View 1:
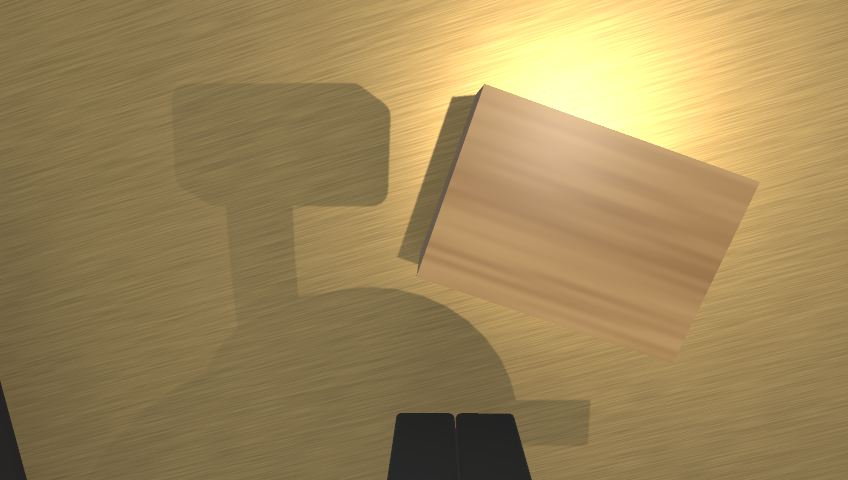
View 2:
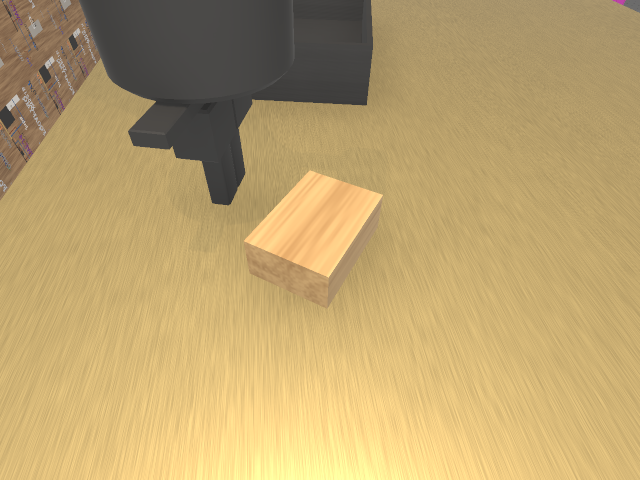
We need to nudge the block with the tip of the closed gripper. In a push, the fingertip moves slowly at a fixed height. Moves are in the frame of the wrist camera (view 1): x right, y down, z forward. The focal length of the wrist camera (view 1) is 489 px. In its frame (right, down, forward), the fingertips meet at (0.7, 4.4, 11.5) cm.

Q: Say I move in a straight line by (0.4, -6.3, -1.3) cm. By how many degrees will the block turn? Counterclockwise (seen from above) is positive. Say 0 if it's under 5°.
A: -48

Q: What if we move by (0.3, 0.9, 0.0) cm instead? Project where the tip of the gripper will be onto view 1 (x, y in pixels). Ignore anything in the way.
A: (467, 468)

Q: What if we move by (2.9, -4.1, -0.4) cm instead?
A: (585, 253)
